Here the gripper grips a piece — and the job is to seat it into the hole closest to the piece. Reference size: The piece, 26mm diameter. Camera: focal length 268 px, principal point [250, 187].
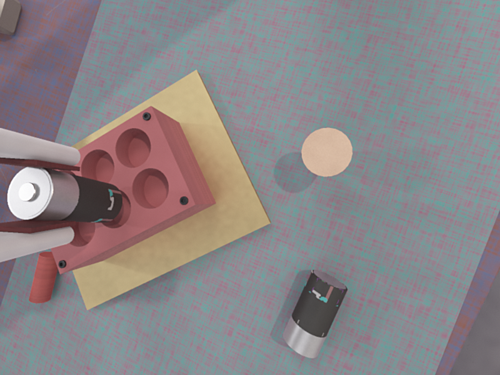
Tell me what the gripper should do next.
Tilt the piece's back end 6.8 degrees toward the bottom of the picture, pivoting on its tip. Move the piece 4 mm toward the bottom of the picture. Then slide it straight in.
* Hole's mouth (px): [113, 208]
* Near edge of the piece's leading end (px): [122, 202]
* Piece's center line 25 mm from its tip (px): [73, 198]
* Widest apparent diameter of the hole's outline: 40 px
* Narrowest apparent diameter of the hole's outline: 34 px
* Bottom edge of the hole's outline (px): [113, 228]
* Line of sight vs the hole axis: 38.9 degrees
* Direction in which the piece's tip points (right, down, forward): [0.20, 0.16, 0.97]
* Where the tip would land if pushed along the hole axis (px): [113, 202]
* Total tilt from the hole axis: 6.9 degrees
